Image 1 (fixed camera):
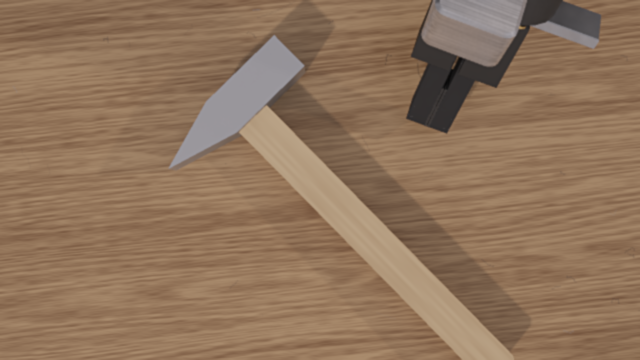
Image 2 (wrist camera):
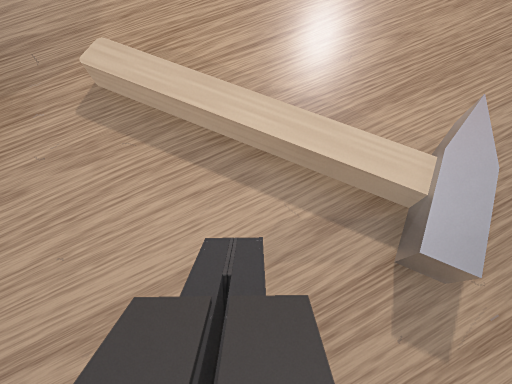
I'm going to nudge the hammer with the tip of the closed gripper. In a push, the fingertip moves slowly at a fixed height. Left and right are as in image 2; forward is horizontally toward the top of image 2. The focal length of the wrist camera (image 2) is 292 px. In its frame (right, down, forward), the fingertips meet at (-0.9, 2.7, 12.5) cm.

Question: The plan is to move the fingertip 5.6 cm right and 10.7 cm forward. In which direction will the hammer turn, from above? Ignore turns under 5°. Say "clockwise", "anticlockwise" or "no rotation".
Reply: clockwise

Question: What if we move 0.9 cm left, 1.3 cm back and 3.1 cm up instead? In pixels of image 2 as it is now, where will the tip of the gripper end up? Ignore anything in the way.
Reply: (196, 279)
